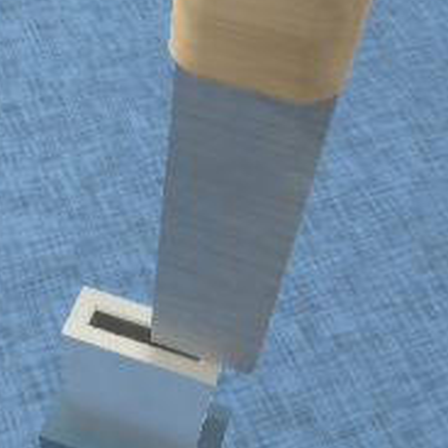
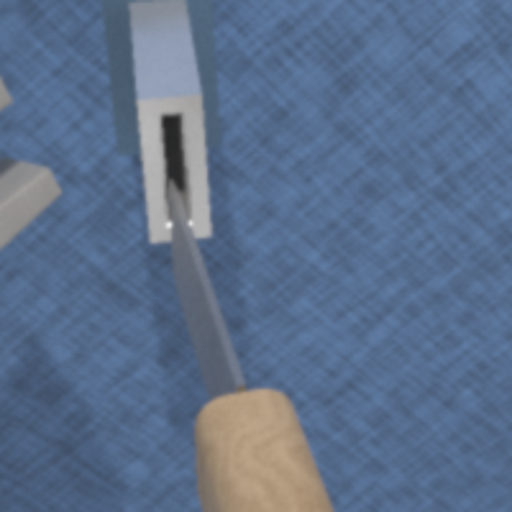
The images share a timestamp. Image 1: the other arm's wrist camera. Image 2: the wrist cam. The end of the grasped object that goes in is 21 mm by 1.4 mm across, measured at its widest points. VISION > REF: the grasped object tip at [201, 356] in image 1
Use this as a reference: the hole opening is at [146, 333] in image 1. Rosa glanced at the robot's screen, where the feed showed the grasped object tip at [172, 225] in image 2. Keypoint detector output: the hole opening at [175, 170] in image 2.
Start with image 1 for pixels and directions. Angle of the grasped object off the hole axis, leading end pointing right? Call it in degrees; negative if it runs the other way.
1
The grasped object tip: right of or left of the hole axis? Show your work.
Leading end at [201, 356], hole at [146, 333]
Gap along the axis ≈ 0.7 mm
Pushed straight in, it lands at [200, 358]
Its miss has a component of 57.6 px right
Scale that way ≈ 5.13 px/mm
Offset = 57.6 / 5.13 = 11.2 mm
Answer: right
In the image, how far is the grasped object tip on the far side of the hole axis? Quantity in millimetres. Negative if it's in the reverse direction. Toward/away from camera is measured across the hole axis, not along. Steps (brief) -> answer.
Image 1: leading end at [201, 356], hole at [146, 333]
Image 2: leading end at [172, 225], hole at [175, 170]
Let g be the gap along the axis, d the offset away from image 1's camera, and s the offset to the right in image 1
s ≈ 11.2 mm
In image 1 it looks -3.2 mm out along the axis: 0.49 g + 0.87 d - 0.07 s = -3.2
In image 2 it looks 10.3 mm out along the axis: 0.52 g - 0.11 d + 0.85 s = 10.3
Solving: g = 0.8 mm, d = -3.2 mm
Answer: -3.2
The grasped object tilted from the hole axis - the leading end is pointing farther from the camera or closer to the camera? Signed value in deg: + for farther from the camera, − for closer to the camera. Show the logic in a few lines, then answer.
If it were straight, the grasped object would be seen about 28° from end-on
It's seen about 35° from end-on
Its rear end leans 35 - 28 = 7° farther from the camera, so its leading end points closer to the camera
Answer: -7
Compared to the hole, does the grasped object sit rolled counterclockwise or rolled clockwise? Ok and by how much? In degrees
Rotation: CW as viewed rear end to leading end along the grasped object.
clockwise, 2 degrees
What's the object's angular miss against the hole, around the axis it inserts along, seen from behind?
2 degrees clockwise
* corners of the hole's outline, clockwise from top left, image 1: [94, 307], [205, 344], [200, 360], [88, 322]
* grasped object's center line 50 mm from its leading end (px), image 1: [240, 155]
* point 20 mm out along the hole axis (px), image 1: [152, 277]
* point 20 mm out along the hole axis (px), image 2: [182, 229]
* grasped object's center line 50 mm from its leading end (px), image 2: [223, 383]
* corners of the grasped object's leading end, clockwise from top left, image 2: [168, 179], [172, 178], [176, 269], [172, 270]
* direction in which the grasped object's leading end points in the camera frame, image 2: [-0.26, -0.41, 0.87]
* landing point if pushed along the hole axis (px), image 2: [172, 223]
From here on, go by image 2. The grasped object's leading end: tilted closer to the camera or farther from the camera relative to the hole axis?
farther
